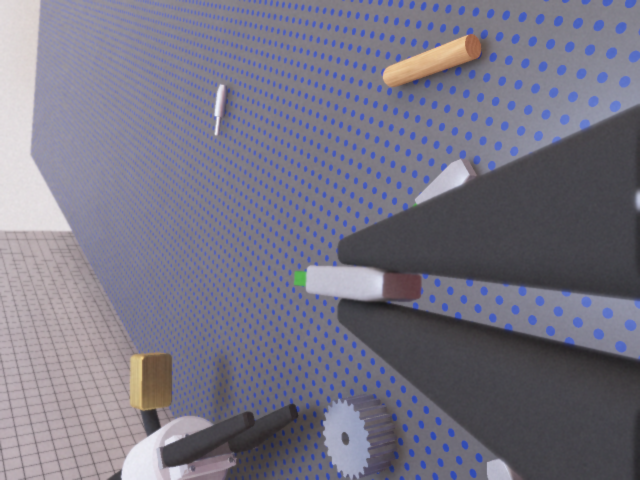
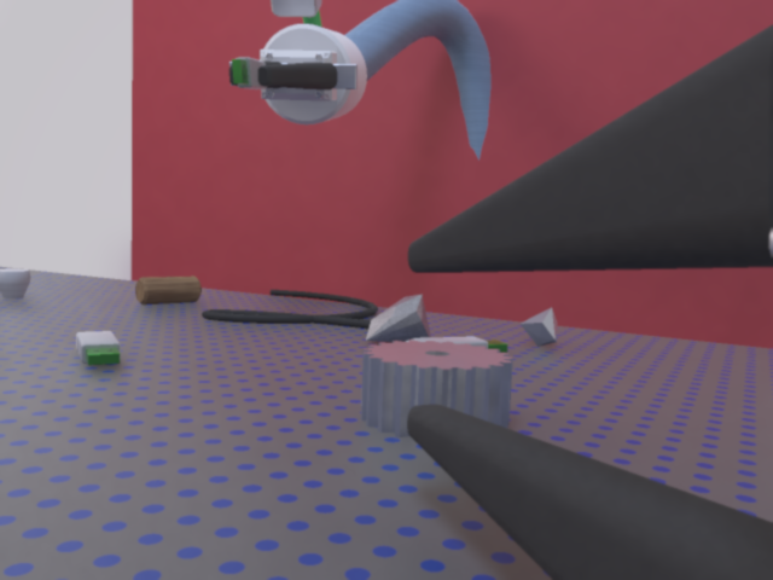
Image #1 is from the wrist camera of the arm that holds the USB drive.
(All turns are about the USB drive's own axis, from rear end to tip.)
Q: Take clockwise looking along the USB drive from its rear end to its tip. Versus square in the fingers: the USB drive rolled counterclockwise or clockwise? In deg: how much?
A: Clockwise, 4°
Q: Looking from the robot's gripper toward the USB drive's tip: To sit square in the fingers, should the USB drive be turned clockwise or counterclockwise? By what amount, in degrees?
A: Counterclockwise, 4°
